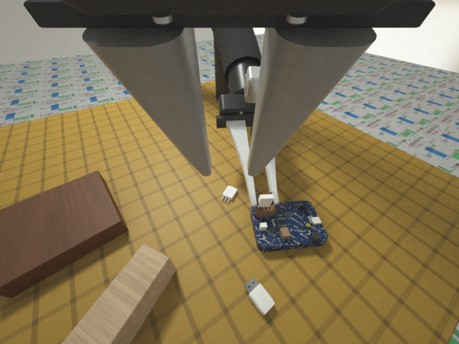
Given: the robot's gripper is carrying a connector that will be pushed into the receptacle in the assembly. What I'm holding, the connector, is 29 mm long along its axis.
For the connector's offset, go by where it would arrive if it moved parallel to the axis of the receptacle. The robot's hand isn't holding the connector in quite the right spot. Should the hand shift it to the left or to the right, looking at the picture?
It should shift it to the right.
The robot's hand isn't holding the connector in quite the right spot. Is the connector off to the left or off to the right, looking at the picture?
It's off to the left.
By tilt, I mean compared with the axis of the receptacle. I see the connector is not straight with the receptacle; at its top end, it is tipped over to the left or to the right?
It is tipped to the right.
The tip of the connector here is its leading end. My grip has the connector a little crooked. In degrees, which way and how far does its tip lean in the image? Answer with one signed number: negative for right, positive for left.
6°
